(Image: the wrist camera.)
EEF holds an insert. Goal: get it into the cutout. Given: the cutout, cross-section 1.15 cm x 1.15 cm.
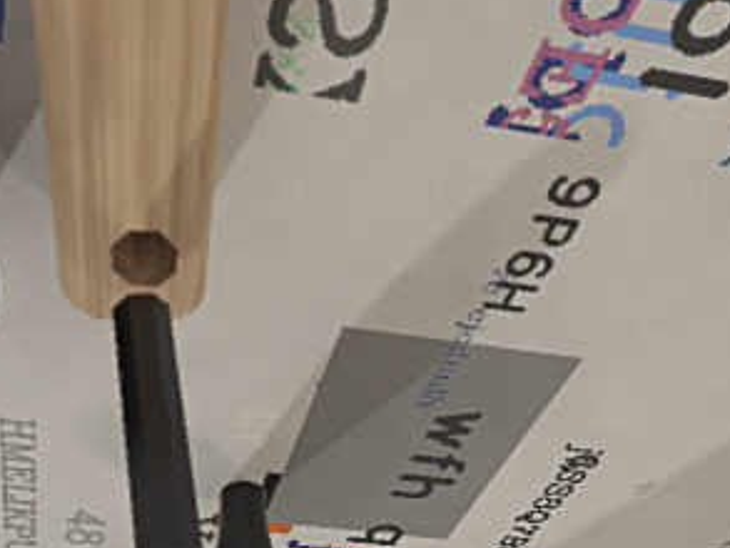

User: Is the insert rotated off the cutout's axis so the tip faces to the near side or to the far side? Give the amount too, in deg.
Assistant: Near side, 1°

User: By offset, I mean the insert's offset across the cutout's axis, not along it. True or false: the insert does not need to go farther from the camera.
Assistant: True

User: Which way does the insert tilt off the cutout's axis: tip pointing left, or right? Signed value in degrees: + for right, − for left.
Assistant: -7

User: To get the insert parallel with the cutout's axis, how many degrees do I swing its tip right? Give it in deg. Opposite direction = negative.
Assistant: 7

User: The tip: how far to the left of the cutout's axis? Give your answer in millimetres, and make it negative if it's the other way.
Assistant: 0.2

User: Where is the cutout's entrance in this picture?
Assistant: (144, 259)

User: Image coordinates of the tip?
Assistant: (140, 314)

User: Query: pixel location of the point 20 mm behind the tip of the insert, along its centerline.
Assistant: (151, 401)

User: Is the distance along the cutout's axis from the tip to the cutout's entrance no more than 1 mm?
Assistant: No

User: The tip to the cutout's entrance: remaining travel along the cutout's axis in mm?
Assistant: 7.6 mm

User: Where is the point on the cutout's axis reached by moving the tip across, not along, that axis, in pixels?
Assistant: (143, 289)

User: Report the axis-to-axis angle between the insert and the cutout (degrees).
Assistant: 7°
